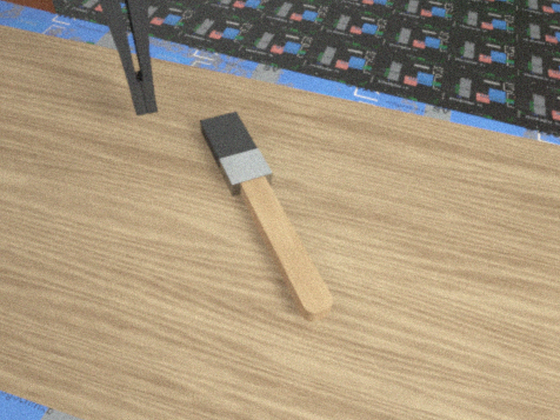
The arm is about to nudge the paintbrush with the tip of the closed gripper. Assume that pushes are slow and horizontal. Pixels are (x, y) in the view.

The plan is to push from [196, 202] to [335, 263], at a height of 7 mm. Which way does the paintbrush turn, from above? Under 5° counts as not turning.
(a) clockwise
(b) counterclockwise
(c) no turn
b
